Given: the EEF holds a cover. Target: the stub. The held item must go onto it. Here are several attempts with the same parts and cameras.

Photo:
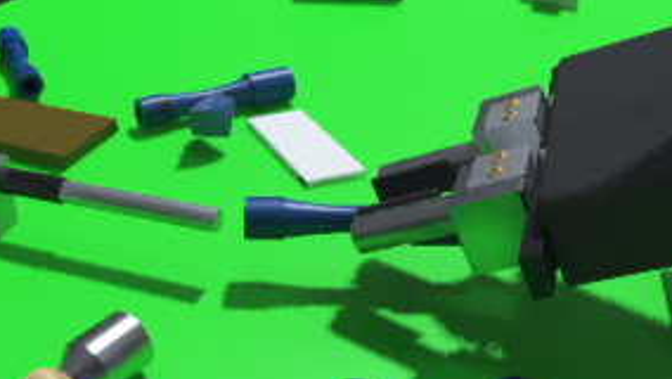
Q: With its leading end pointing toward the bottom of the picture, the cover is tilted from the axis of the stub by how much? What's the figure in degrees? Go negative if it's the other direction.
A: 10
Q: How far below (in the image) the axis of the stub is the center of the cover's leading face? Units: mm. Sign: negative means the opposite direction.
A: -3

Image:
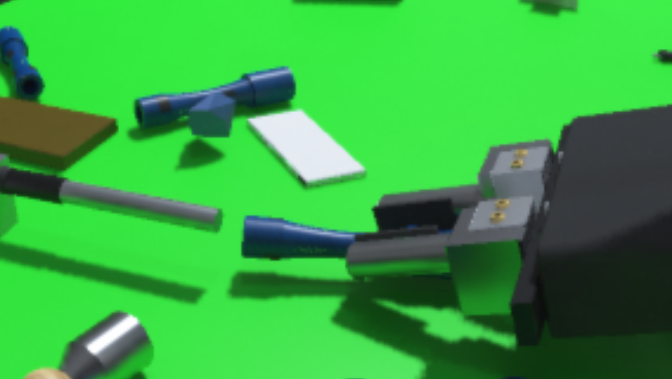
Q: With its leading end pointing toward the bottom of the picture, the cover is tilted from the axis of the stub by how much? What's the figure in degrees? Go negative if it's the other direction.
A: 6
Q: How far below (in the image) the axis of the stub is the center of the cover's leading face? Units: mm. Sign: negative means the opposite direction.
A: 3

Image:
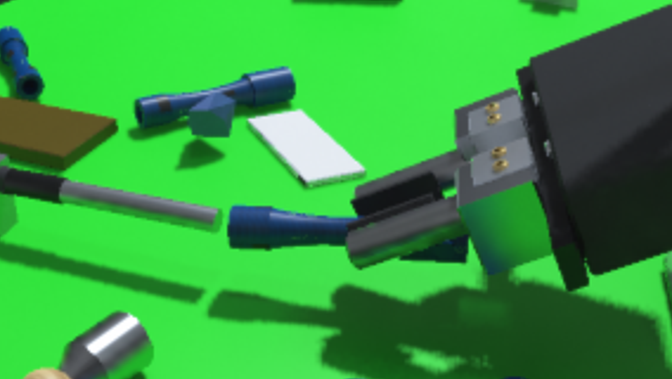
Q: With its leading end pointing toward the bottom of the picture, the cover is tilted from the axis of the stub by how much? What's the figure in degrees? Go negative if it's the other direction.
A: 9
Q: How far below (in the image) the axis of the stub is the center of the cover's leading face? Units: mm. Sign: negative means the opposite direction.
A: 1
